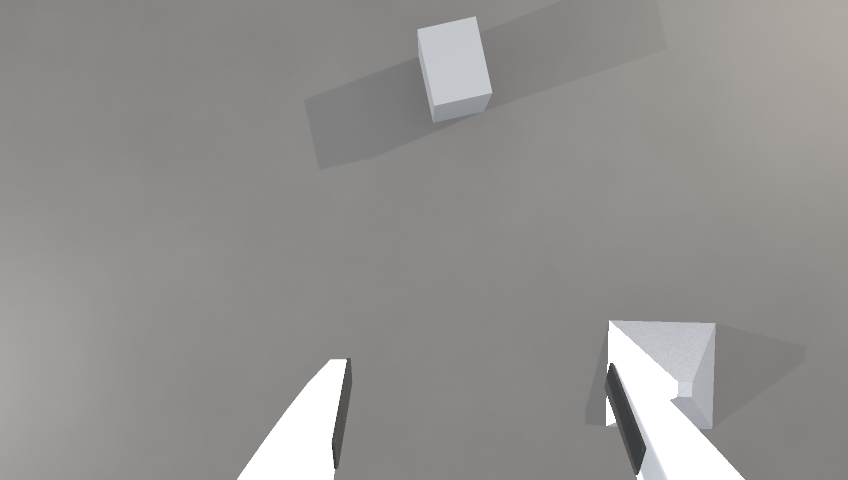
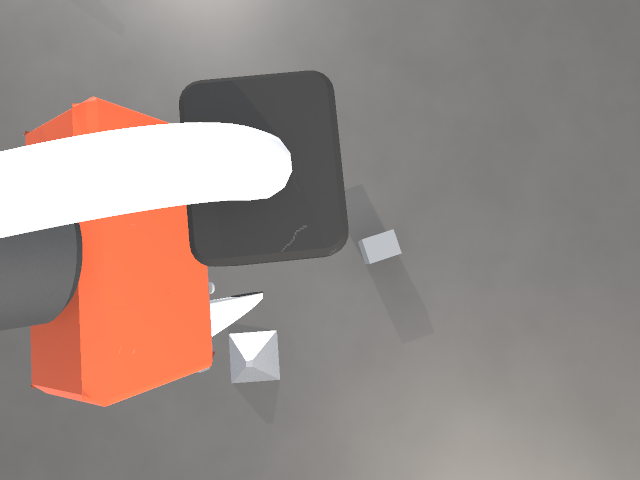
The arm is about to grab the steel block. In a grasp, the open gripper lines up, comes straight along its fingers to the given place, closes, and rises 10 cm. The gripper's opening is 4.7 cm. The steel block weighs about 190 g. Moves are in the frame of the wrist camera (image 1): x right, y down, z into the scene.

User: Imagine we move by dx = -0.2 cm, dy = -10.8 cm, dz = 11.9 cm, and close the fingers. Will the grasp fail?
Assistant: No
